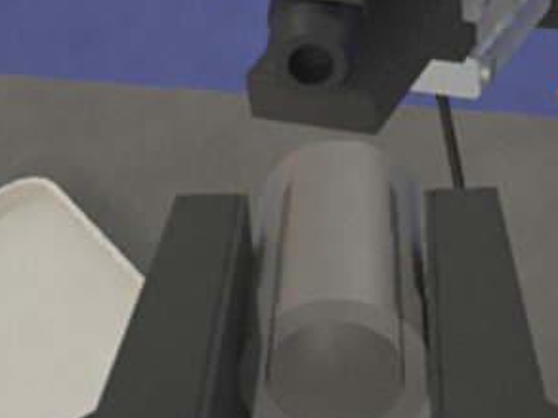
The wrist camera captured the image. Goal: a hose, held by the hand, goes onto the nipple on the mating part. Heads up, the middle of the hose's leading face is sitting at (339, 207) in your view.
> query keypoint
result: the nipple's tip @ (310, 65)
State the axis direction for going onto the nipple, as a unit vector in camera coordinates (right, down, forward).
[-0.01, -0.46, 0.89]
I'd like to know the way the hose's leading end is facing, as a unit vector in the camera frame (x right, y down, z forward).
[-0.04, -0.42, 0.91]
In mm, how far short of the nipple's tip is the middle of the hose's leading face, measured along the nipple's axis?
31.4 mm
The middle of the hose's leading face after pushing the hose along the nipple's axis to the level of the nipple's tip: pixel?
(349, 63)
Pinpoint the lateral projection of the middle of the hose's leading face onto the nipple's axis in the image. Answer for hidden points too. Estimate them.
(293, 208)
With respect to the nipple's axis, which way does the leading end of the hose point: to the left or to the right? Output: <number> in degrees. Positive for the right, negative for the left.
-1
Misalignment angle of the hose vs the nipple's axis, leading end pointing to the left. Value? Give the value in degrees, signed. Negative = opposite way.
1
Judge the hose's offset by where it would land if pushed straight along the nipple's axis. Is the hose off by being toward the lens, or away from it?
Toward the lens, 0.7 mm.
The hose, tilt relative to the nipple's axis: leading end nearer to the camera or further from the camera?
further
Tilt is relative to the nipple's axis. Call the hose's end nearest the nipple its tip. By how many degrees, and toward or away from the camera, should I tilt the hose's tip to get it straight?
2 degrees, toward the camera.
